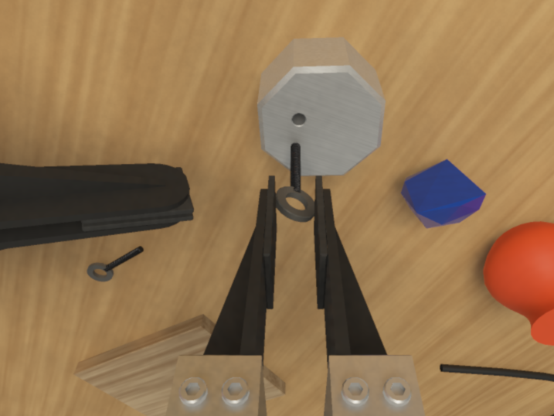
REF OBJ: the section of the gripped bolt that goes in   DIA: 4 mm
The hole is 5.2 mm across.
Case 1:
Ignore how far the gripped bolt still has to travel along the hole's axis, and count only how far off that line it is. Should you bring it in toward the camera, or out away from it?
In toward the camera
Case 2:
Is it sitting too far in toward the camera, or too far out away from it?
Too far out away from it
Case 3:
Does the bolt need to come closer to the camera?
Yes.
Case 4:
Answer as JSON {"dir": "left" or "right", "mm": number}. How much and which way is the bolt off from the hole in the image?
{"dir": "left", "mm": 1.4}
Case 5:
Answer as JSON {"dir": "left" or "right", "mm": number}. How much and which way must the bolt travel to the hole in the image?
{"dir": "right", "mm": 1.4}
